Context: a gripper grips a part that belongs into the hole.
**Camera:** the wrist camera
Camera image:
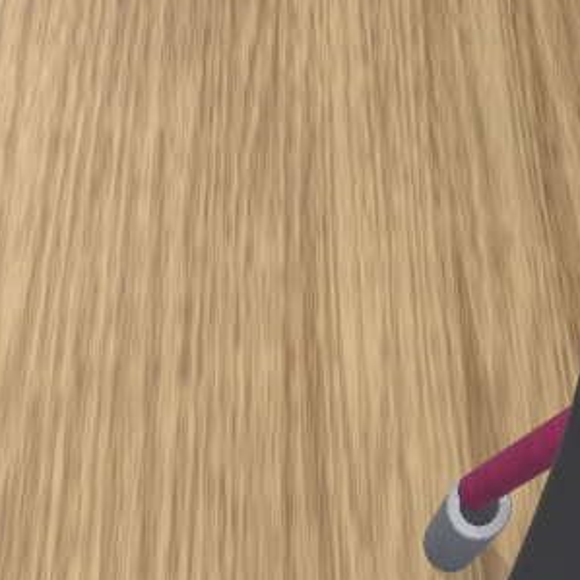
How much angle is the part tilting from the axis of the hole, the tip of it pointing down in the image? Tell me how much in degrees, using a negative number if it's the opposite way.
5
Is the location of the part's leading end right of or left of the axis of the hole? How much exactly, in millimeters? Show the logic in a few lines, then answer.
Tip at [472, 492], hole at [479, 504]
Gap along the axis ≈ 2.6 mm
Pushed straight in, it lands at [470, 495]
Its miss has a component of 9.4 px left
Scale that way ≈ 5.08 px/mm
Offset = 9.4 / 5.08 = 1.9 mm
So: left, 1.9 mm
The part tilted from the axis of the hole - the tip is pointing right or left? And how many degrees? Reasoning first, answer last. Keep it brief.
Tip at [472, 492]
30 mm back along its center line: [549, 444]
If it were straight, that would be at [499, 454]
The difference has a component of 51.3 px right
At about 5.75 px/mm, that's 51.3 / 5.75 = 8.9 mm
Its back end leans asin(8.9 / 30) = 17° that way, so its tip points left
So: left, 17°
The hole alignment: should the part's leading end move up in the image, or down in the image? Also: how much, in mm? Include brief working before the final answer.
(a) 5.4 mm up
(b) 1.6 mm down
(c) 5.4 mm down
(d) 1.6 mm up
Tip at [472, 492], hole at [479, 504]
Gap along the axis ≈ 2.6 mm
Pushed straight in, it lands at [470, 495]
Its miss has a component of 8.5 px up in the image
Scale that way ≈ 5.46 px/mm
Offset = 8.5 / 5.46 = 1.6 mm
So: b
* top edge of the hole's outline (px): [480, 482]
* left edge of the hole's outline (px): [459, 503]
